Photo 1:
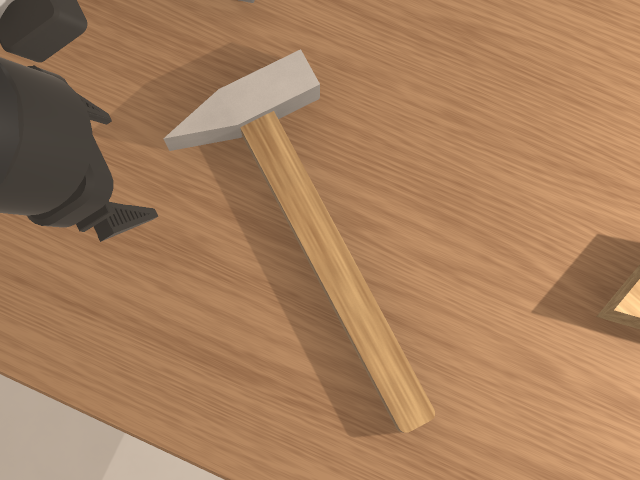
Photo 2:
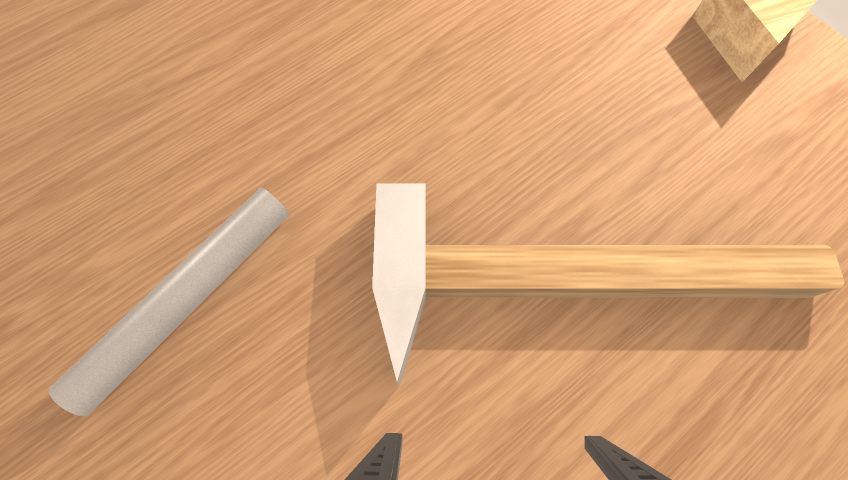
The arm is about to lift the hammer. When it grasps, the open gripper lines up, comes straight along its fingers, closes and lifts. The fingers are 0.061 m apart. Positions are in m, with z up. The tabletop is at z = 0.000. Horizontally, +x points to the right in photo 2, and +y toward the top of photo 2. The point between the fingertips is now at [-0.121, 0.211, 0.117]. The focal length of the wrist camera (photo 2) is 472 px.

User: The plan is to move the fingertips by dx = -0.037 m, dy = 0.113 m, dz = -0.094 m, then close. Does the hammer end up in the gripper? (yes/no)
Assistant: yes

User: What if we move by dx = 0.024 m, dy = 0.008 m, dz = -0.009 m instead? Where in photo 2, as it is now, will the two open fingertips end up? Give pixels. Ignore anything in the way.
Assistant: [471, 415] and [642, 417]

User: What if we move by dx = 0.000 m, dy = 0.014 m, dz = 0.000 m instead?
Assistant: [403, 395] and [579, 397]
